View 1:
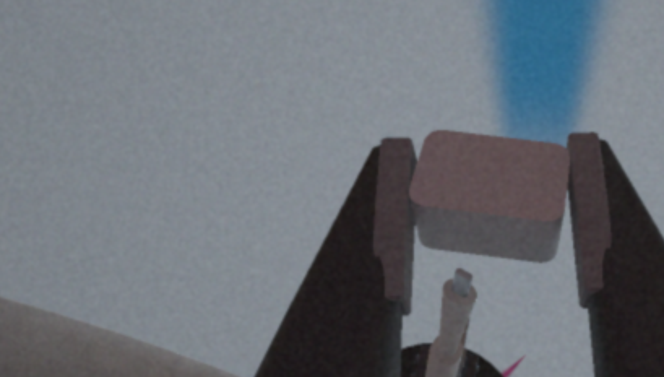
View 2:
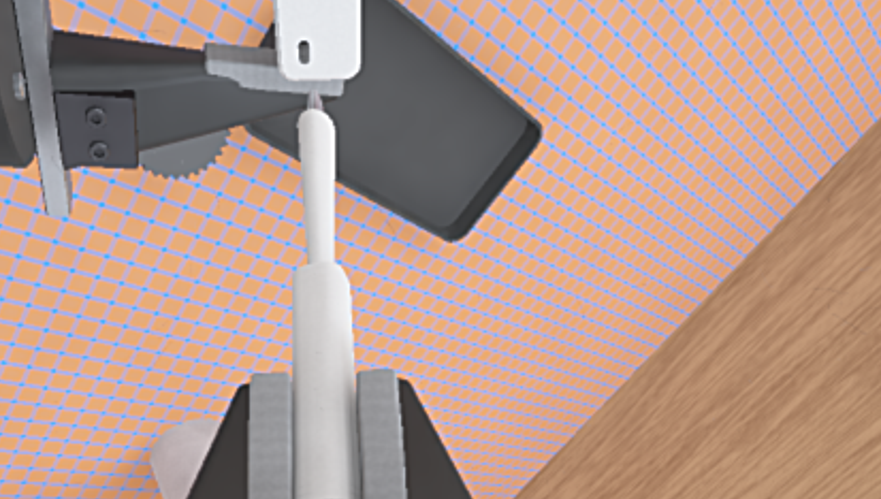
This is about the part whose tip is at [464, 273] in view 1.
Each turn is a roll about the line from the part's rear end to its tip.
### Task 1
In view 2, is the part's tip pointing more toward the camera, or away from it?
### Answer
Away
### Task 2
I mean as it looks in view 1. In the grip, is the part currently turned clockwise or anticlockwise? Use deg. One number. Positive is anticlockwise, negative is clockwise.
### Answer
-18
